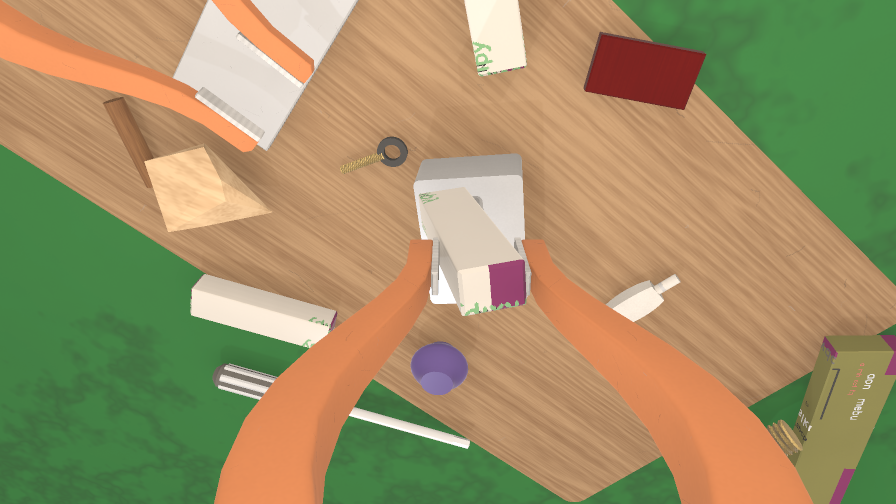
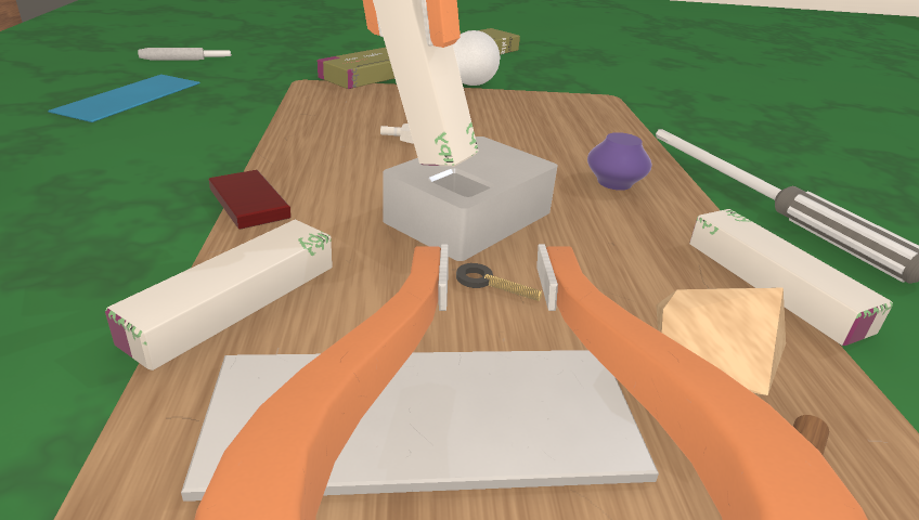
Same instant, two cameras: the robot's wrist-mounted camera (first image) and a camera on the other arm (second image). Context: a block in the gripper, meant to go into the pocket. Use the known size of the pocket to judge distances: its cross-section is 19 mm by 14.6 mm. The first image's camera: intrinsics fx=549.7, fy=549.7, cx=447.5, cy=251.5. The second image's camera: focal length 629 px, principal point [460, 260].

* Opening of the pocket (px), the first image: [457, 216]
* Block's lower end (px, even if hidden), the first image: [443, 206]
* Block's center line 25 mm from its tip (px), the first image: [457, 229]
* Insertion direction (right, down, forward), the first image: [0.09, -0.53, 0.84]
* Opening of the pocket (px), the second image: [461, 182]
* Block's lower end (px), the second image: [449, 159]
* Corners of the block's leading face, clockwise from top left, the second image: [422, 165], [444, 153], [476, 154], [454, 166]
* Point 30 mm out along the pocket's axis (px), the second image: [466, 105]
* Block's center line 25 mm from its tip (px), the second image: [431, 90]
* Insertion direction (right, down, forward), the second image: [-0.07, 0.85, 0.53]
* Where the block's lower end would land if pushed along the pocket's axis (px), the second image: [447, 193]
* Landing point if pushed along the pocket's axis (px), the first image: [446, 191]

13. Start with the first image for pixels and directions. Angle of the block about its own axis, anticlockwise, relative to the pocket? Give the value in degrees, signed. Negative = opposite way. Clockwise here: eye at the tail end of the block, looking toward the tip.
-1

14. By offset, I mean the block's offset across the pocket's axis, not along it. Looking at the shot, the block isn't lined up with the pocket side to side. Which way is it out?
Left

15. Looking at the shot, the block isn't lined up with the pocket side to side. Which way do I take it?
Right

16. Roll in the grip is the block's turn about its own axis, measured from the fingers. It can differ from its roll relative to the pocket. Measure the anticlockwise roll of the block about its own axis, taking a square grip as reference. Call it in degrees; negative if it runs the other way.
6

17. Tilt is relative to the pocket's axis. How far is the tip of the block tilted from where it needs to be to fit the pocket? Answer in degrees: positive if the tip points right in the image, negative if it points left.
-15°

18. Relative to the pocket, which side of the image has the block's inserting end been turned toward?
Left

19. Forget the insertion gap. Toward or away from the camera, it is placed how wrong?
Too much toward the camera

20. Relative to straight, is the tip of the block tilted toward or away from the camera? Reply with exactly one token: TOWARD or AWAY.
AWAY

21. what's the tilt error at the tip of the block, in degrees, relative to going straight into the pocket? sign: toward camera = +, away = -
-12°

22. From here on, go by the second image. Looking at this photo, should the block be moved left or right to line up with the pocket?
It should be moved right.

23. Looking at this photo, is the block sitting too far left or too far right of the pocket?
It's sitting too far left.
